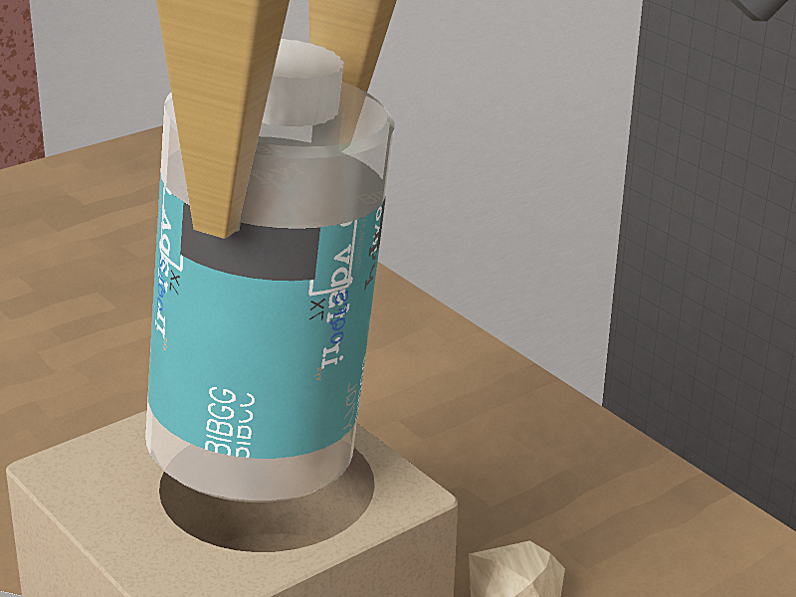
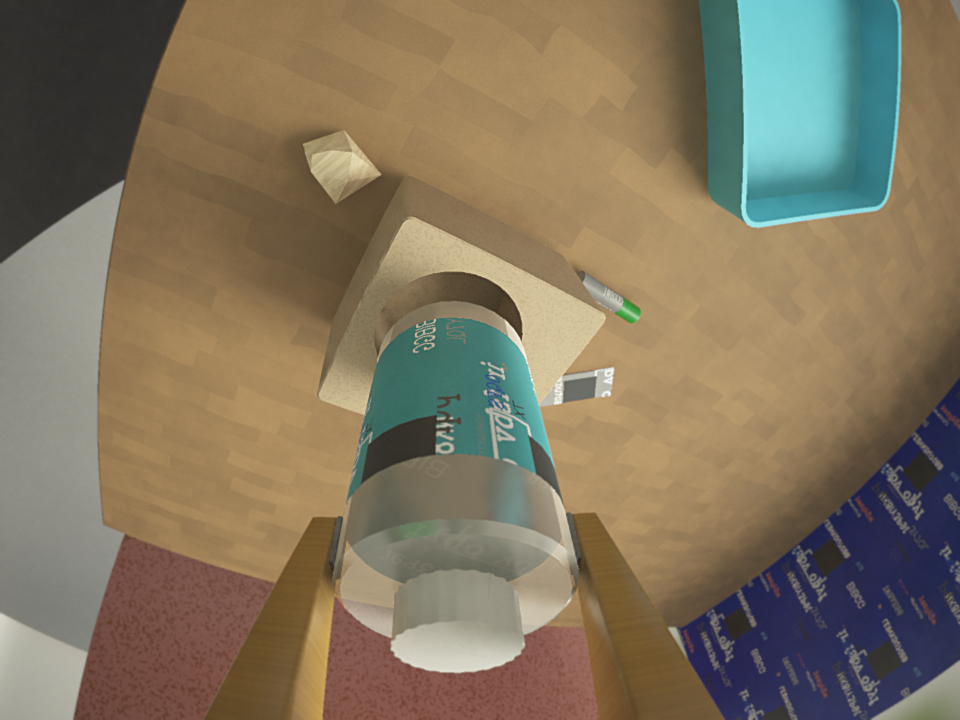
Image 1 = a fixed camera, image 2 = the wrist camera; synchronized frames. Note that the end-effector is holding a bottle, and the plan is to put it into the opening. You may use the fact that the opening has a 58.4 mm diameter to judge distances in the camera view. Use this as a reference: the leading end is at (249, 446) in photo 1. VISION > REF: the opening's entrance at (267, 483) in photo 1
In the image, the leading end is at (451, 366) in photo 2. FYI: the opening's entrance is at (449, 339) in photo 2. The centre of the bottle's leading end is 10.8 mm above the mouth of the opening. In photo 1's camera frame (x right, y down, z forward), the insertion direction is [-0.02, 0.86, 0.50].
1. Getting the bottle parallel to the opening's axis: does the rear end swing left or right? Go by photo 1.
left
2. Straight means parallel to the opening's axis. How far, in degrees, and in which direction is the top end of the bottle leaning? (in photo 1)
6° to the right
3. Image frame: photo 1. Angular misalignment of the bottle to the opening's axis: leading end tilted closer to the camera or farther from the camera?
closer
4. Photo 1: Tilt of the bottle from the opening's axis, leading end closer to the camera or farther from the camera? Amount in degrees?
closer, 2 deg
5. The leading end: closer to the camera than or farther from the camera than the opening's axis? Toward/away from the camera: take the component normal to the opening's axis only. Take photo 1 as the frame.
farther
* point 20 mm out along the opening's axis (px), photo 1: (265, 423)
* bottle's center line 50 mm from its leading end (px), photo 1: (264, 282)
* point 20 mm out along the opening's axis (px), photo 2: (454, 370)
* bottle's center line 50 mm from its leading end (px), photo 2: (453, 457)
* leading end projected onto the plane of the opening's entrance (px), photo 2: (449, 349)
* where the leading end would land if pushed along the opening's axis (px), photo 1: (250, 479)
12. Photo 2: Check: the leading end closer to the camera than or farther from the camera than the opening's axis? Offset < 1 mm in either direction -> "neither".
farther
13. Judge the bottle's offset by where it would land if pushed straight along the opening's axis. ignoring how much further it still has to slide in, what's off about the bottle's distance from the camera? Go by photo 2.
it's too far
